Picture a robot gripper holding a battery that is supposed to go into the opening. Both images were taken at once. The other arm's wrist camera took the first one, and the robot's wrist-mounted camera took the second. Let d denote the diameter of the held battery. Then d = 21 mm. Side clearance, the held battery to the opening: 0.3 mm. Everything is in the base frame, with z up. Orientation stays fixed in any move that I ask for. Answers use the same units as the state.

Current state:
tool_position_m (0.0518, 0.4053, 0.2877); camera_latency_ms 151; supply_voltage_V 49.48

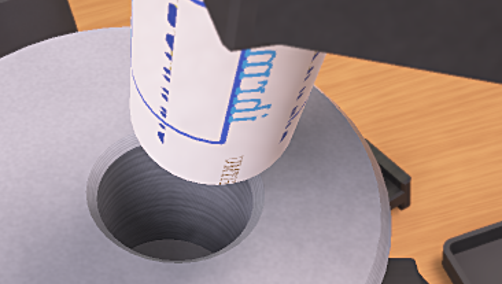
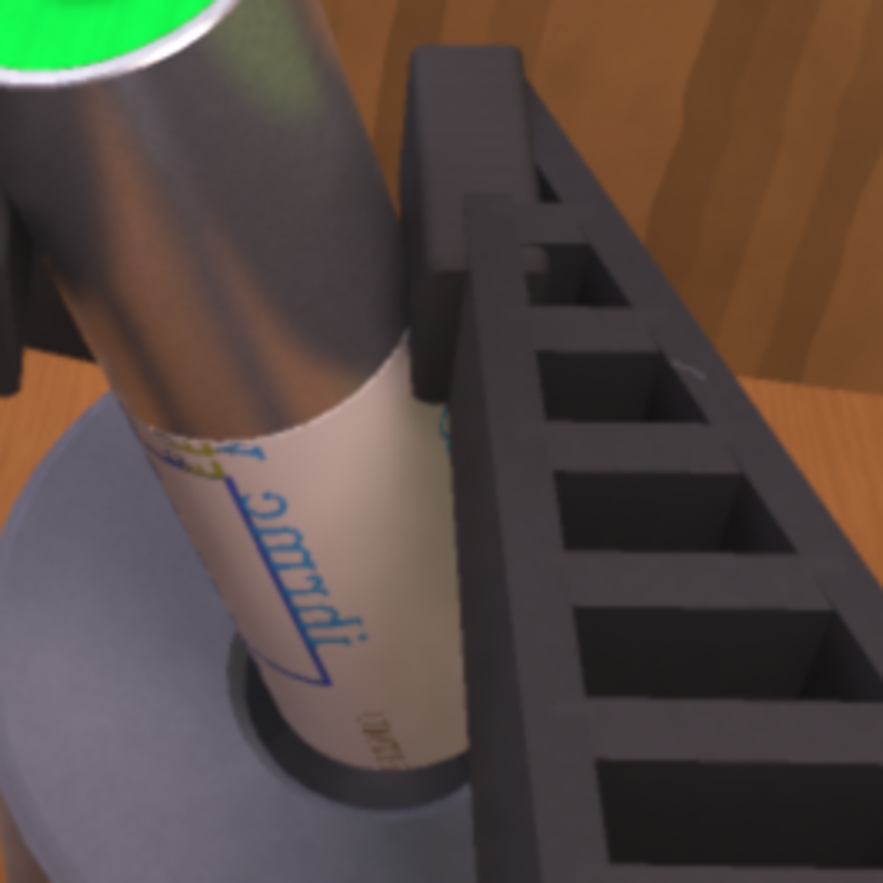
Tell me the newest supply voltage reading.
49.48 V
